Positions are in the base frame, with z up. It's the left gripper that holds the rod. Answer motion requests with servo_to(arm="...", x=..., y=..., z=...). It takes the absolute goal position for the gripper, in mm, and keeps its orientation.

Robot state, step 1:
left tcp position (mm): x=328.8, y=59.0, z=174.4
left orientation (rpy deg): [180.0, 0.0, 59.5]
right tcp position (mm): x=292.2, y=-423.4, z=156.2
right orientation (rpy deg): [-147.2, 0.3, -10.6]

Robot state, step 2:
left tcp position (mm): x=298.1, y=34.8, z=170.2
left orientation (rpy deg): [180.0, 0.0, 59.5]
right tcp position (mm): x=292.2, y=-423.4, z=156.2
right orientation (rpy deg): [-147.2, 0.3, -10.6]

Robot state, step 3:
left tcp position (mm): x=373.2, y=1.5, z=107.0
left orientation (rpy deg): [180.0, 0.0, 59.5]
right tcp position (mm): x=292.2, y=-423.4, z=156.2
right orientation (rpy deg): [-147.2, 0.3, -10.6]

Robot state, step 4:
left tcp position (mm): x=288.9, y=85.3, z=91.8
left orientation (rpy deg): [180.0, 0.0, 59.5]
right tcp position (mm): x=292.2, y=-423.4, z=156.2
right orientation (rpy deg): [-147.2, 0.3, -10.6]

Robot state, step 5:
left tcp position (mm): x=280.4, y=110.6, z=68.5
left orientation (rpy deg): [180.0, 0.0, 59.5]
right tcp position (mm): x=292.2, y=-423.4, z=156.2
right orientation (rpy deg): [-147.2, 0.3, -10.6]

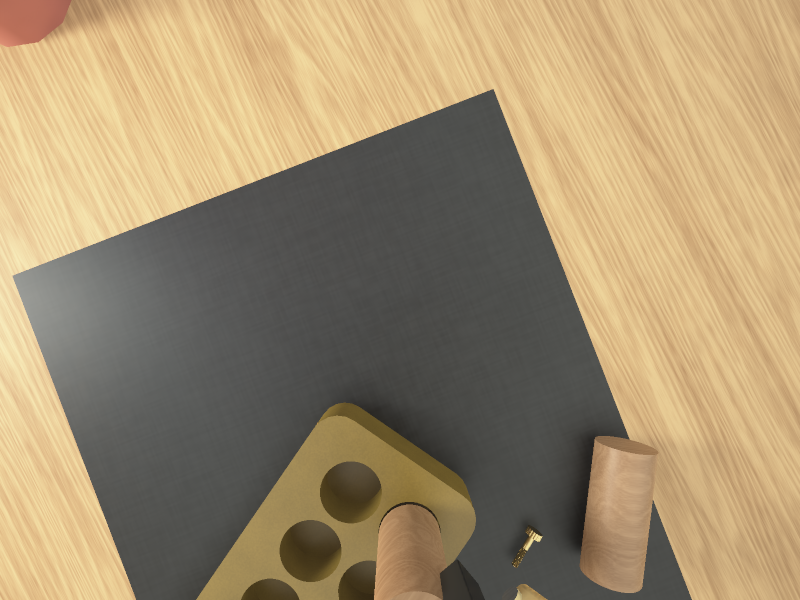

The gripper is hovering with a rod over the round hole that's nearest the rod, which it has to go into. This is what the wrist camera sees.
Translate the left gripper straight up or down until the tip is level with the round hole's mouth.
servo_to(arm="left", x=280.4, y=110.6, z=66.6)

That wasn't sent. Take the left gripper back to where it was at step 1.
servo_to(arm="left", x=328.8, y=59.0, z=174.4)

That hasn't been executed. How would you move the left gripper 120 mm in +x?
servo_to(arm="left", x=400.4, y=110.6, z=68.5)
